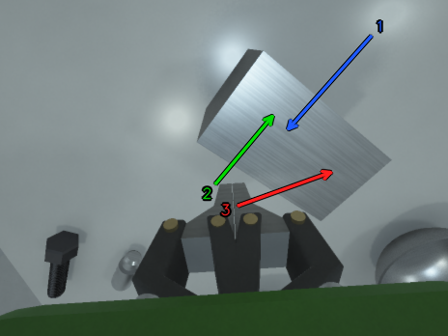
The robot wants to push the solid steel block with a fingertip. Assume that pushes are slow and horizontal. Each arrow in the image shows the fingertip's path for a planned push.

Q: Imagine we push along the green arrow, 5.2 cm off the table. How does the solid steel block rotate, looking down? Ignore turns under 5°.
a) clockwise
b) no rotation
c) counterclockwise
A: a
